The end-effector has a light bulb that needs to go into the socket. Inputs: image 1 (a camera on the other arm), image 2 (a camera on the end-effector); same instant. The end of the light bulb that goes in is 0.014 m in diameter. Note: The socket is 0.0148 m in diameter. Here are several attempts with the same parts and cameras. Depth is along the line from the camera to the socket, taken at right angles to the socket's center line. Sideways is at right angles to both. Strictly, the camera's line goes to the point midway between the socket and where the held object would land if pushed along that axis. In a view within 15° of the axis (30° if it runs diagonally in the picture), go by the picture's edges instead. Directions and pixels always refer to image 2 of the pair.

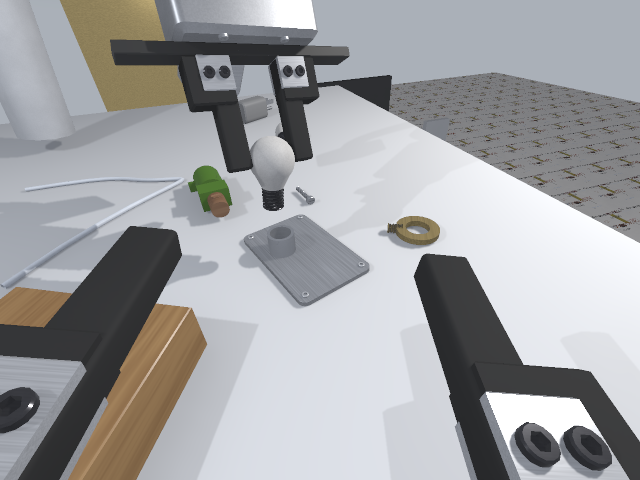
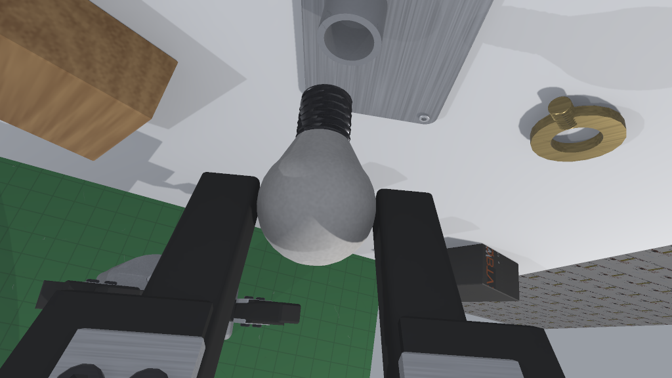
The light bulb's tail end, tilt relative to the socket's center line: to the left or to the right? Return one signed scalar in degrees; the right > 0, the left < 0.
6
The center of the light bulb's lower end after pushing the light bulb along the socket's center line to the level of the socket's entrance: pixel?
[340, 40]

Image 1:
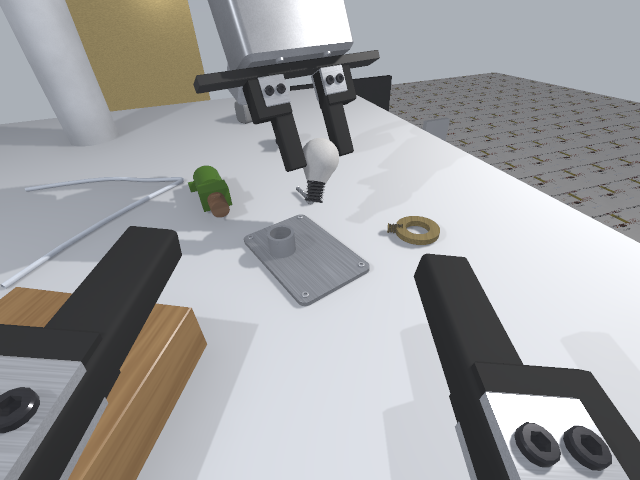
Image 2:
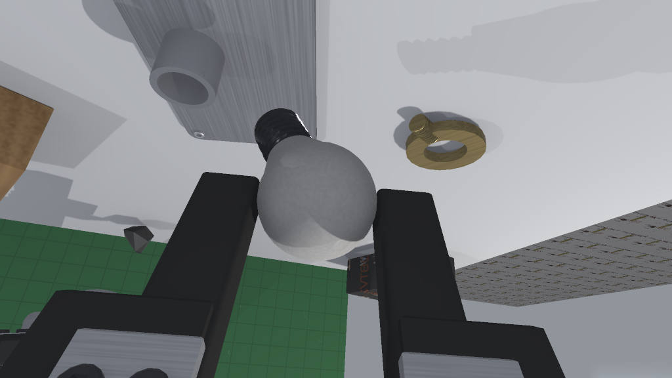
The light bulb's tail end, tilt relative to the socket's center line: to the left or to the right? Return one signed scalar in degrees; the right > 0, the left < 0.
18
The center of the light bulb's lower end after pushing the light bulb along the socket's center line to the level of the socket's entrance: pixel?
[282, 92]

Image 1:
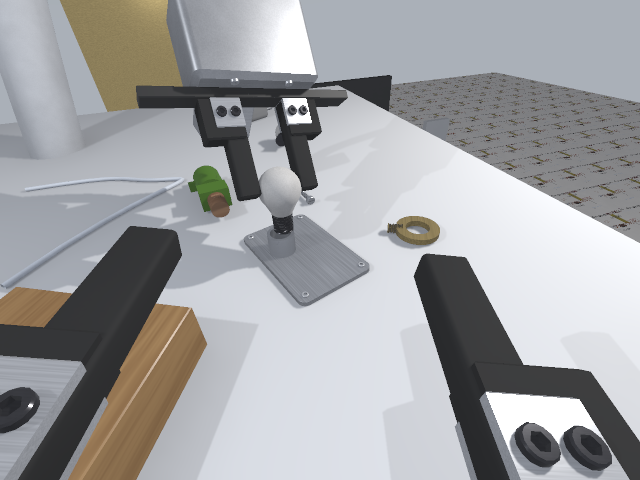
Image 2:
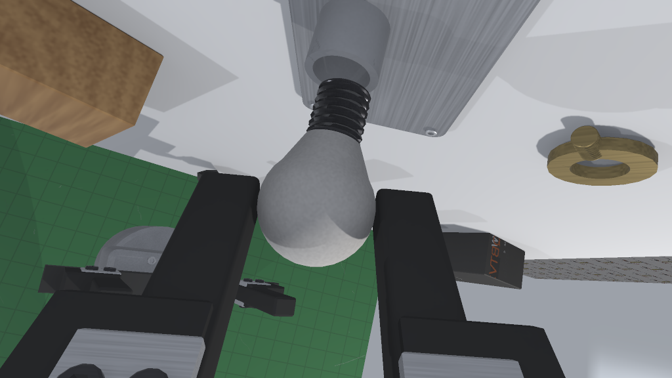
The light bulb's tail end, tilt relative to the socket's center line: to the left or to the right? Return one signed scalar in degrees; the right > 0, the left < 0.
1
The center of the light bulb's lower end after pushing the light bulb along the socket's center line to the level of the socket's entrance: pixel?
[347, 81]
